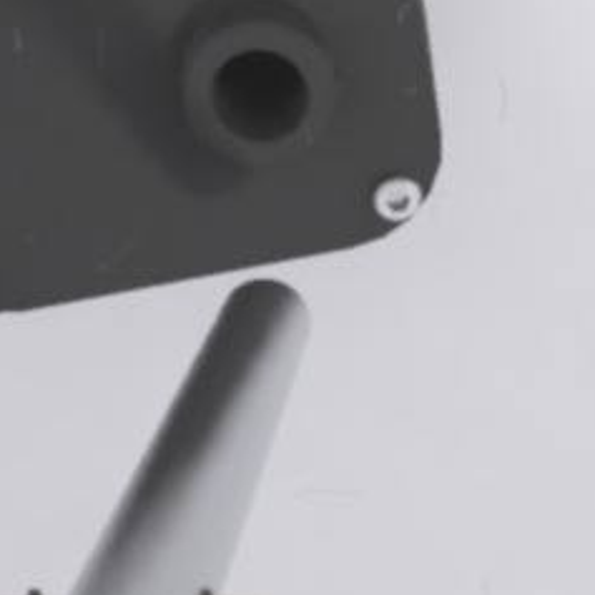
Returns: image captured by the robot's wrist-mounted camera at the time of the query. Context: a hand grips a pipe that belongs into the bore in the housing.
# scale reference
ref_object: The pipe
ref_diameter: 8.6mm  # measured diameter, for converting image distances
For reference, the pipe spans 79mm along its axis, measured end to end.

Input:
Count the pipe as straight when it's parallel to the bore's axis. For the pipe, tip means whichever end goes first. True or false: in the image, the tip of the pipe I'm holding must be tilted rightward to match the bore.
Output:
False

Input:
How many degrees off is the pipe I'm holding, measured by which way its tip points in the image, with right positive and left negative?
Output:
7.1°

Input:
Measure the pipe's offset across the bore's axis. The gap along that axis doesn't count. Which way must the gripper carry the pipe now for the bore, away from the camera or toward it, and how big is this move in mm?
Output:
Toward the camera, 15 mm.

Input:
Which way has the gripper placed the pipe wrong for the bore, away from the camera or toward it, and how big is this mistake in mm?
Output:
Away from the camera, 15 mm.

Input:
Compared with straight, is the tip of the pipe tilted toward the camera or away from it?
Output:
The tip is tilted 15.9° away from the camera.

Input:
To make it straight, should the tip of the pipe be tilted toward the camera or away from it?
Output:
The tip should be tilted 15.9° toward the camera.

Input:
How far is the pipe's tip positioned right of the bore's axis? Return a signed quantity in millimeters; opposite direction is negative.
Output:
2

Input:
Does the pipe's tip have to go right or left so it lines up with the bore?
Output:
left
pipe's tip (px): [265, 322]
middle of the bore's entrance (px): [259, 98]
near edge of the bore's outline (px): [261, 51]
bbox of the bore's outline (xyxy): [210, 51, 307, 142]
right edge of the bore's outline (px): [307, 100]
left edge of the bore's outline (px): [210, 95]
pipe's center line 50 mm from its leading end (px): [160, 565]
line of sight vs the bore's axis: 26.2°
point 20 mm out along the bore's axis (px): [252, 207]
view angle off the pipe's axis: 19.6°
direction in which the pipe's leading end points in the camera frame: [0.11, -0.43, 0.90]
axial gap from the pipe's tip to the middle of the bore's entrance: 14 mm
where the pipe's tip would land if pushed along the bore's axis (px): [268, 242]
